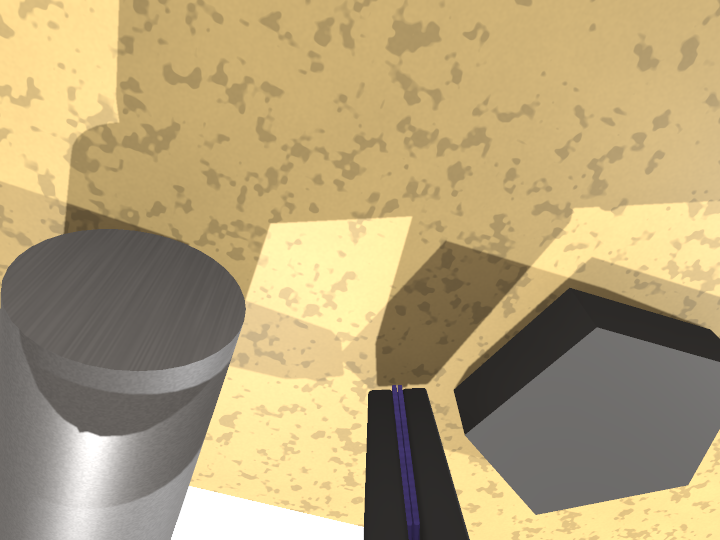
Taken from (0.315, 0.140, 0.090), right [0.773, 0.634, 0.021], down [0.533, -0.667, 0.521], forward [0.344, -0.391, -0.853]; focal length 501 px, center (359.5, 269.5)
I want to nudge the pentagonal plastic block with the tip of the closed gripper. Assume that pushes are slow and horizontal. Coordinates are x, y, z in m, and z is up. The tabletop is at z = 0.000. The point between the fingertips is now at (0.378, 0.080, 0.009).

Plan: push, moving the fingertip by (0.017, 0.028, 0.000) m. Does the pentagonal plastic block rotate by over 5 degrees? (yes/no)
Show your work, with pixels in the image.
The push goes from (397, 407) to (538, 369).
In the image, it goes mostly right.
The center of mass is at (592, 410). Projected to the push's height, it's at (595, 416).
The push's line passes above the center of mass.
Pushing right, above the center of mass, turns it clockwise.
Answer: yes
